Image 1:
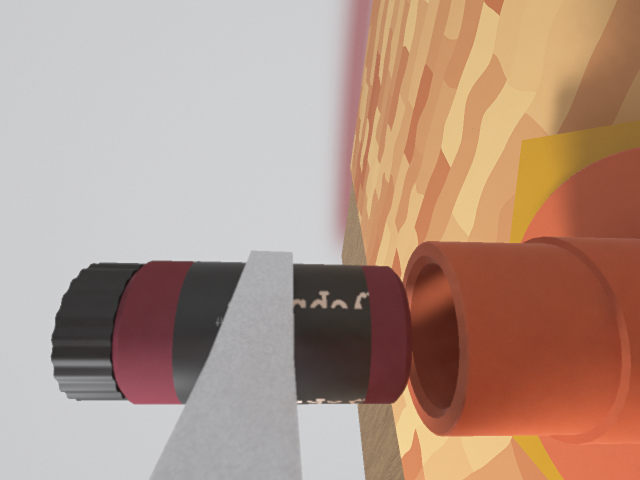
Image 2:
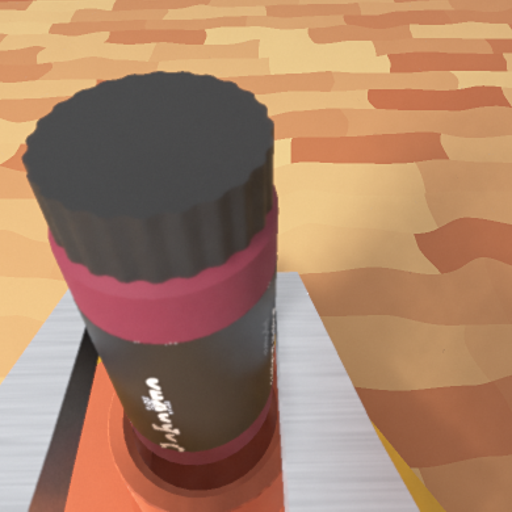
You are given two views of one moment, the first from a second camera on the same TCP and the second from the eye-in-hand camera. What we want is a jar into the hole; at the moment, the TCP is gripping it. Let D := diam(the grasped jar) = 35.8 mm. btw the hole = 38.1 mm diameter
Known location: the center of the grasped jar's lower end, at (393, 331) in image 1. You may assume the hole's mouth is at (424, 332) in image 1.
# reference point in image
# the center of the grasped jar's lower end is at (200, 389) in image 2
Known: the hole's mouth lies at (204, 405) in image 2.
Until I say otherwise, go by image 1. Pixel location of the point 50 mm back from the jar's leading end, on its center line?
(206, 329)
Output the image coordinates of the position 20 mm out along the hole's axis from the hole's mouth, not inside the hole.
(352, 332)
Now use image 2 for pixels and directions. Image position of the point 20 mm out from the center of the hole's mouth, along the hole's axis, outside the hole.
(196, 368)
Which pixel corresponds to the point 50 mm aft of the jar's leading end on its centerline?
(176, 261)
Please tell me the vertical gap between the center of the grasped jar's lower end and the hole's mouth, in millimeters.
8.6 mm
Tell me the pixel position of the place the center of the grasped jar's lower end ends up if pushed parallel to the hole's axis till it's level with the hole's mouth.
(203, 404)
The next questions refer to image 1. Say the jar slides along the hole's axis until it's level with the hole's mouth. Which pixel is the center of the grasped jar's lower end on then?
(424, 332)
